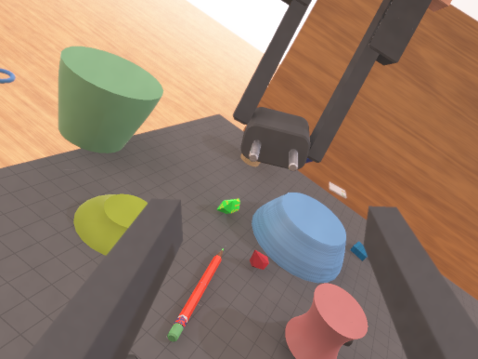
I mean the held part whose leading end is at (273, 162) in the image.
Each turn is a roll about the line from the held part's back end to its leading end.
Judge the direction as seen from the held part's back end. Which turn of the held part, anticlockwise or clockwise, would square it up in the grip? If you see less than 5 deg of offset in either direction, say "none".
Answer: anticlockwise
